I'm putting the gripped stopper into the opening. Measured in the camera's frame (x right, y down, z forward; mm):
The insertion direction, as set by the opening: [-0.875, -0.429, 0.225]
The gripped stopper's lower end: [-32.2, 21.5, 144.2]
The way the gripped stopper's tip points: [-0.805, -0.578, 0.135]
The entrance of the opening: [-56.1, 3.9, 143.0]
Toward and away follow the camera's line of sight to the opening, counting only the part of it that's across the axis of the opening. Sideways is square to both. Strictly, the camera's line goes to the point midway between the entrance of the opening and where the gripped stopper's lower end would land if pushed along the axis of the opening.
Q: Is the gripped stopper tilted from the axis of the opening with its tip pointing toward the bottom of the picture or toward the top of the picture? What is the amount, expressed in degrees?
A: Up, 8°
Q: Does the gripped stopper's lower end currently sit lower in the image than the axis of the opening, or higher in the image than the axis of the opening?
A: Lower
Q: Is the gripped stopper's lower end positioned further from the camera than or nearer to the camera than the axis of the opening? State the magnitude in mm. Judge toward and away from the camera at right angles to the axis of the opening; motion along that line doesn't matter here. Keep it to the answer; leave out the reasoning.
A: Further, 9 mm
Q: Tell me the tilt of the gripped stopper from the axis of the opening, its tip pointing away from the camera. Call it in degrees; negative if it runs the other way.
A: -7
